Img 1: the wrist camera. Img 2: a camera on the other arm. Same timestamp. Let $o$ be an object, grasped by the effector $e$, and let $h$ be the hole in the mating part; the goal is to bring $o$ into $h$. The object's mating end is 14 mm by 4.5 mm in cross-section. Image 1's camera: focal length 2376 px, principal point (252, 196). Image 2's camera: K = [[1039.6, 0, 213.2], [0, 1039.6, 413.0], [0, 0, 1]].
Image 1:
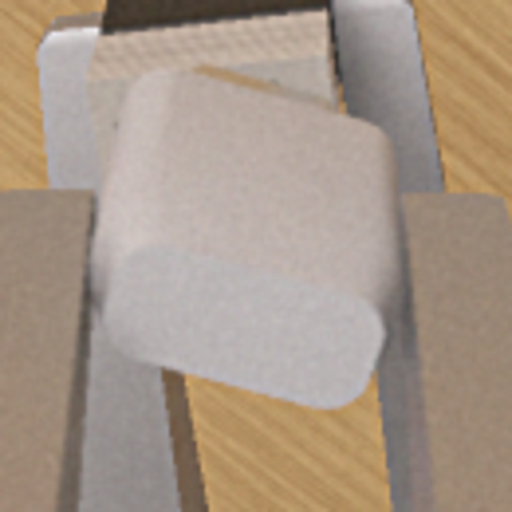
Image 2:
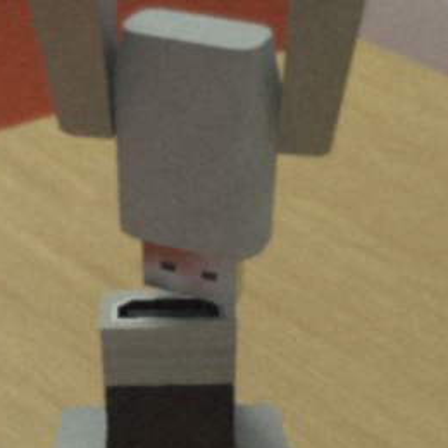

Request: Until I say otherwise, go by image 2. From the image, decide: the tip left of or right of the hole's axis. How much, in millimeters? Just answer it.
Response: Right, 4 mm
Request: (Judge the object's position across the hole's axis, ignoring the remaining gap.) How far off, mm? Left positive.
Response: -4 mm
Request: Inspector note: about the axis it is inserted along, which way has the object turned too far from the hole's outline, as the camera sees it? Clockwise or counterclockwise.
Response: clockwise
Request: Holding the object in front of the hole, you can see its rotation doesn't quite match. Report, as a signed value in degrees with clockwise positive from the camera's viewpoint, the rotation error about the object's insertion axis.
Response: +24.0 degrees
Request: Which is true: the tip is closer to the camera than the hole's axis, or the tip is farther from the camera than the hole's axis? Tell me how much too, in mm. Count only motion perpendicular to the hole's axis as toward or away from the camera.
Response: Farther, 2 mm
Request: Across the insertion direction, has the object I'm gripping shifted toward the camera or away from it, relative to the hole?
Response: It has shifted away from the camera.
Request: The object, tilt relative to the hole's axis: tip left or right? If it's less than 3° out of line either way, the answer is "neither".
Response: neither
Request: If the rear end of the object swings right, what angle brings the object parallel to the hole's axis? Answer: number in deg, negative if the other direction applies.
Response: -0.4
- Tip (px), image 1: (257, 105)
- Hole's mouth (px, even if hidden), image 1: (213, 123)
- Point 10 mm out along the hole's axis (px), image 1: (207, 175)
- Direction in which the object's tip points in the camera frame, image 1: [0.03, -0.42, 0.91]
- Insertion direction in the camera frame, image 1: [0.04, -0.41, 0.91]
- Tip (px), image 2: (194, 289)
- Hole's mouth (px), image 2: (168, 308)
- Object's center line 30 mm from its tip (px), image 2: (196, 83)
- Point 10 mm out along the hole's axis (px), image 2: (167, 246)
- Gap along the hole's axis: 2 mm
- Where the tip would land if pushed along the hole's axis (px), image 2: (194, 300)
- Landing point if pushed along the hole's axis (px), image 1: (258, 96)
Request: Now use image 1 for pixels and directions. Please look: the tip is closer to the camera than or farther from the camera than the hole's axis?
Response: Closer
